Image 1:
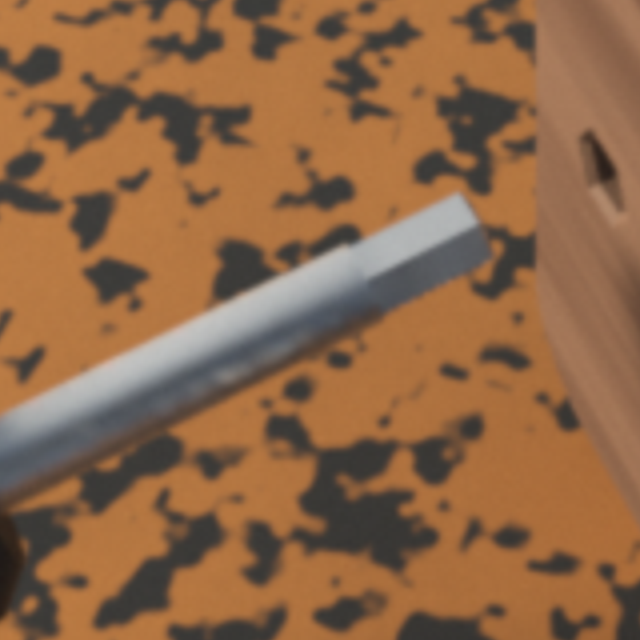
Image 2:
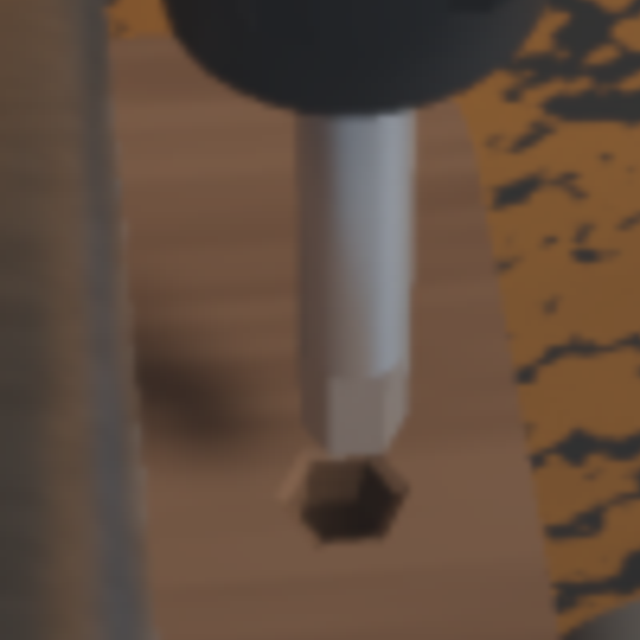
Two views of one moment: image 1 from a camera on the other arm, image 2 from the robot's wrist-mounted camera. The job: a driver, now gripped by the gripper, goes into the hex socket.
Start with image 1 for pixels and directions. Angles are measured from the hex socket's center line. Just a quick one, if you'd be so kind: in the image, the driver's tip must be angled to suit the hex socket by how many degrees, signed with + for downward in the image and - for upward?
+6°

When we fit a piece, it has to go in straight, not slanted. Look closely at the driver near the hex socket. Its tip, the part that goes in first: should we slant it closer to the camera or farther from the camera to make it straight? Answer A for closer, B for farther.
B
